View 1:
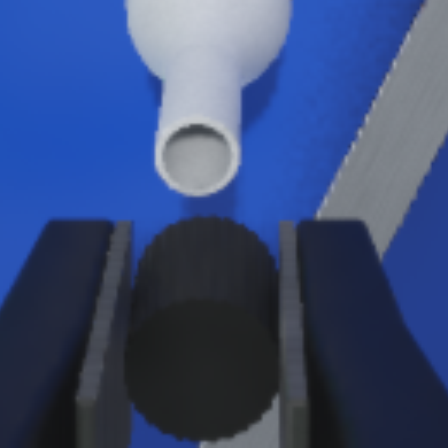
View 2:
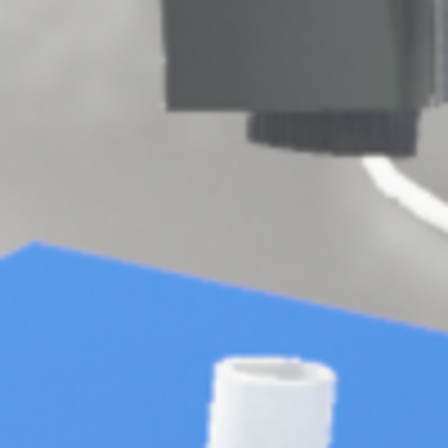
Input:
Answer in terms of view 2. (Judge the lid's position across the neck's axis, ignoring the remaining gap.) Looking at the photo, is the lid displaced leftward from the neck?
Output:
No
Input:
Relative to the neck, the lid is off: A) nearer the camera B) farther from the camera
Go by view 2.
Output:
B
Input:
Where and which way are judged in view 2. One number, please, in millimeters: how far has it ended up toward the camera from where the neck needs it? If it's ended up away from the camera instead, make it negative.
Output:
-1 mm
